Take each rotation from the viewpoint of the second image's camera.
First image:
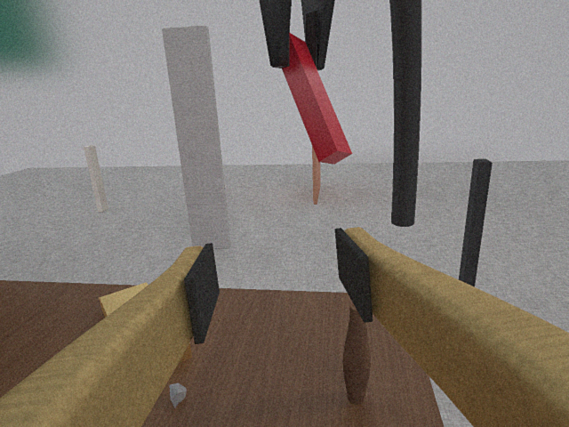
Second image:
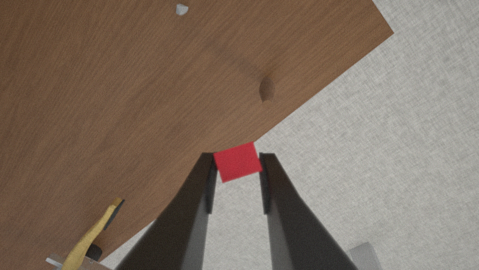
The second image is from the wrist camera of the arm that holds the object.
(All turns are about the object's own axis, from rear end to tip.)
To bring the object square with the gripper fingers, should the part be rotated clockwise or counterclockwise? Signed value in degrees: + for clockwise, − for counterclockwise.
18
